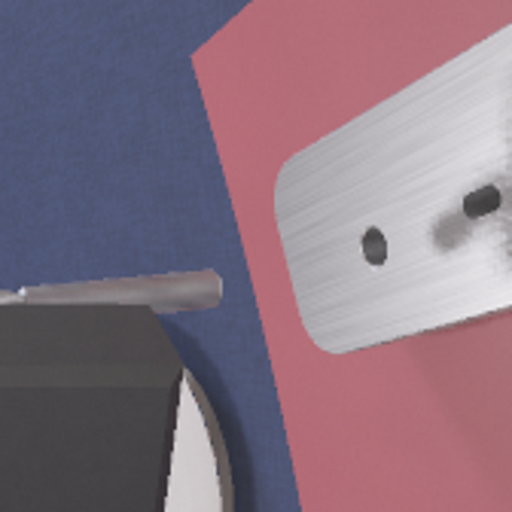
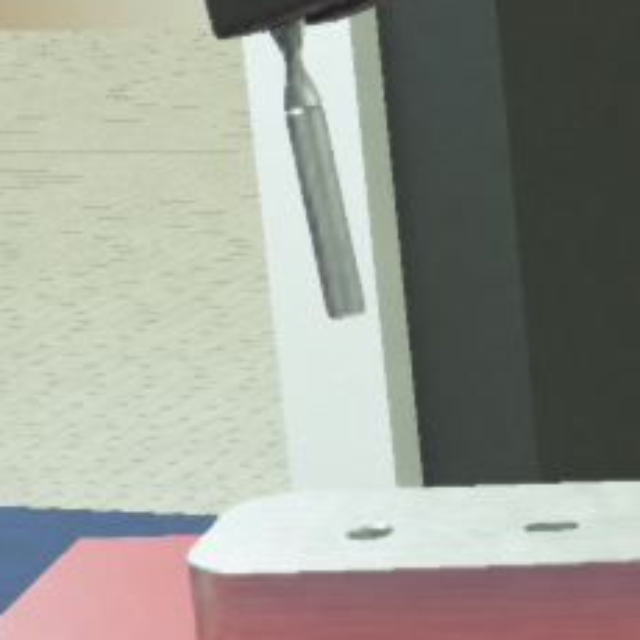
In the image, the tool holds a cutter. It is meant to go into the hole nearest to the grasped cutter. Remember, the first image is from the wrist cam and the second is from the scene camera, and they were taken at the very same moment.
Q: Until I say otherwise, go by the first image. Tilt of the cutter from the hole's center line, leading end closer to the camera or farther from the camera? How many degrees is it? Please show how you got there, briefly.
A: If it were straight, the cutter would be seen about 58° from end-on
It's seen about 66° from end-on
Its tail end leans 66 - 58 = 8° farther from the camera, so its leading end points closer to the camera
=> closer, 8°
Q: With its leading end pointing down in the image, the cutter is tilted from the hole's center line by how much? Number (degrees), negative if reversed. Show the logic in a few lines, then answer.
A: Leading end at (216, 288)
20 mm back along its center line: (95, 300)
If it were straight, that would be at (103, 307)
The difference has a component of 8.4 px up in the image
At about 6.72 px/mm, that's 8.4 / 6.72 = 1.2 mm
Its tail end leans asin(1.2 / 20) = 3° that way, so its leading end points down in the image
=> 3
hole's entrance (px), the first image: (373, 247)
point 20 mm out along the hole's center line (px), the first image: (283, 262)
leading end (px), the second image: (347, 316)
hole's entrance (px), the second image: (369, 532)
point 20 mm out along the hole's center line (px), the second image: (356, 405)
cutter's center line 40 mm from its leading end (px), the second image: (291, 51)
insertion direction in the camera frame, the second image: [0.07, 0.97, 0.22]
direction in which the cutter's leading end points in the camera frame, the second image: [0.19, 0.97, 0.13]
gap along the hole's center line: 34.5 mm
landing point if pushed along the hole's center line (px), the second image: (370, 537)
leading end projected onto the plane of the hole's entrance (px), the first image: (379, 260)
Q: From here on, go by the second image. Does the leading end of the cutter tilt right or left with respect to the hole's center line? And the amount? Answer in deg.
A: right, 6°
